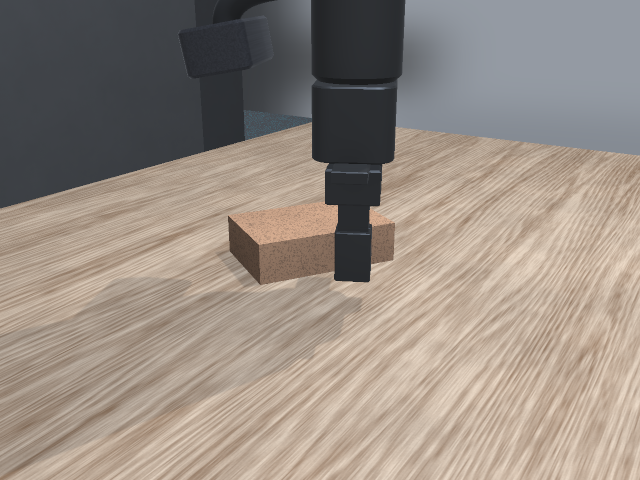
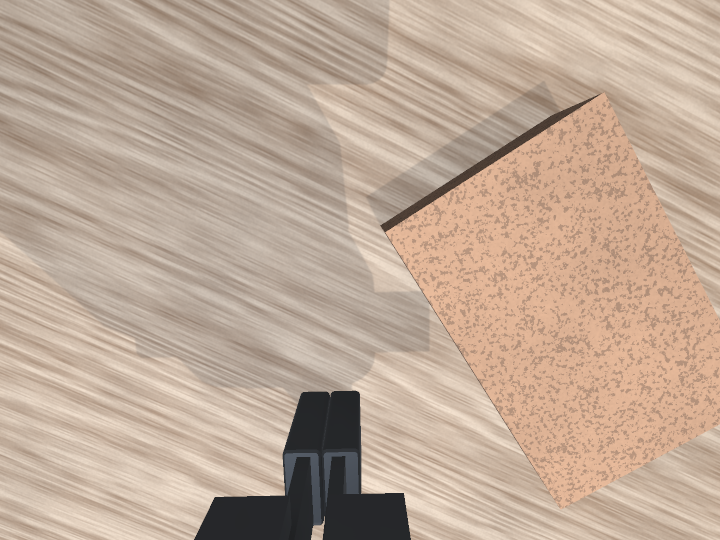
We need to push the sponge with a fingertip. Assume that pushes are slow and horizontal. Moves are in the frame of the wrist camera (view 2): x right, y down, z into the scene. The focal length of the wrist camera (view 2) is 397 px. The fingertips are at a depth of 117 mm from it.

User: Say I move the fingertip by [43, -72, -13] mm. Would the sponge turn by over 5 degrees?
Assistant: Yes
